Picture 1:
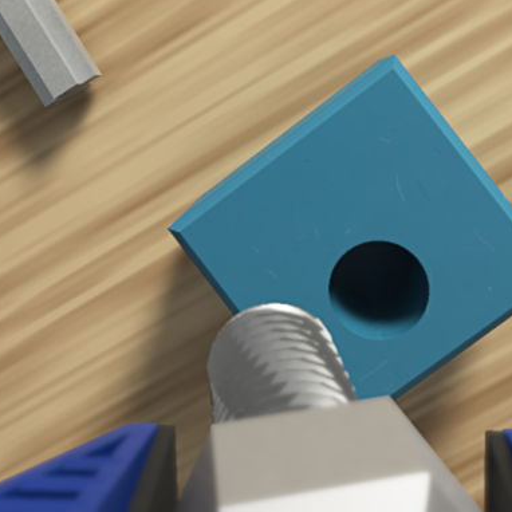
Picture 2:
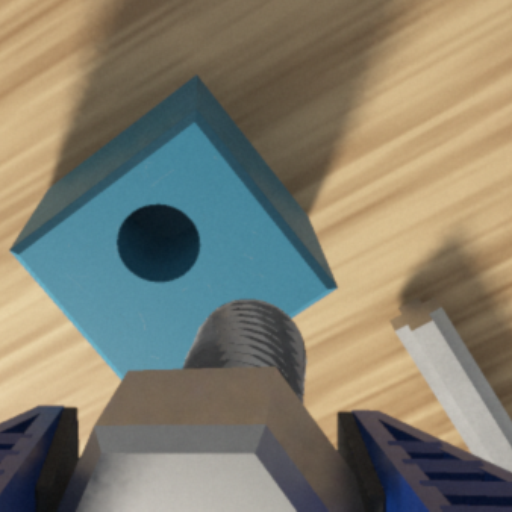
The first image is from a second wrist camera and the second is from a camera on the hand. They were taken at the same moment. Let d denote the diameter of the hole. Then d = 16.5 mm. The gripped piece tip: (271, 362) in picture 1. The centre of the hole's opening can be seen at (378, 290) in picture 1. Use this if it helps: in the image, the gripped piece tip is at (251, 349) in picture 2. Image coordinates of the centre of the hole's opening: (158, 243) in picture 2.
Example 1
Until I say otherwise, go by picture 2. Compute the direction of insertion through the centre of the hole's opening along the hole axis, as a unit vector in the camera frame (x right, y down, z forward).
[0.09, -0.25, 0.97]
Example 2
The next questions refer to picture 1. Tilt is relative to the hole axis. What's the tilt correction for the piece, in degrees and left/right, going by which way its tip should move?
9° right
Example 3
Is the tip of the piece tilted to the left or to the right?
The tip is tilted to the left.
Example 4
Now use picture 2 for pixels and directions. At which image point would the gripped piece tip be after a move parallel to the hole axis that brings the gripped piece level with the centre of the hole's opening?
(237, 245)
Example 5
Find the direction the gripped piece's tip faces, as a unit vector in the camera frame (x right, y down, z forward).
[0.25, -0.13, 0.96]
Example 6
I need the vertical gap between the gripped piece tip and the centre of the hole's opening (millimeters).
40.4
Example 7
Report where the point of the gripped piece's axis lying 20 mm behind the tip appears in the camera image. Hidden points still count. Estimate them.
(234, 413)
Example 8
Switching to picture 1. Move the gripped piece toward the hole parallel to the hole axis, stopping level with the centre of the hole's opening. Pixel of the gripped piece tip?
(285, 287)
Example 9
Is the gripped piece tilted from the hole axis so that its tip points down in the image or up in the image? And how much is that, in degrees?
7° up
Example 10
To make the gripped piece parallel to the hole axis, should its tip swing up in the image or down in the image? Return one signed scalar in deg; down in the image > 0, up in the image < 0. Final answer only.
7
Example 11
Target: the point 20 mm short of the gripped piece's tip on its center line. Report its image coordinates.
(293, 447)
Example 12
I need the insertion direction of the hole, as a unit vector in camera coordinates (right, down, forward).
[0.09, -0.04, 0.99]
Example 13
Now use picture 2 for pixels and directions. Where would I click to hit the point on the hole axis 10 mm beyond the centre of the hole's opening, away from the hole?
(155, 263)
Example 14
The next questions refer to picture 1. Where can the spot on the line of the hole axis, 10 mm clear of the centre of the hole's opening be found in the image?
(382, 305)
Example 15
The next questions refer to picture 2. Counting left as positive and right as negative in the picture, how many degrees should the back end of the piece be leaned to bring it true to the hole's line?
-9°
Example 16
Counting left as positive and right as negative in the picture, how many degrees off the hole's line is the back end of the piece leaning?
9°
